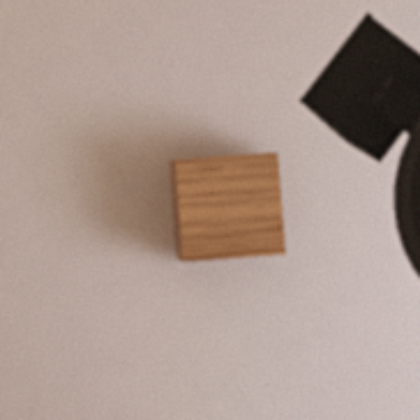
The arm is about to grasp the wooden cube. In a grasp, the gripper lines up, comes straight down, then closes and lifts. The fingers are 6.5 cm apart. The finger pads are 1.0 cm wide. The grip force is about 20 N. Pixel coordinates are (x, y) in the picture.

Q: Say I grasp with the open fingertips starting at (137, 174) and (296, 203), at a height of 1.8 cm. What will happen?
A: It's held firmly, and lifts cleanly.
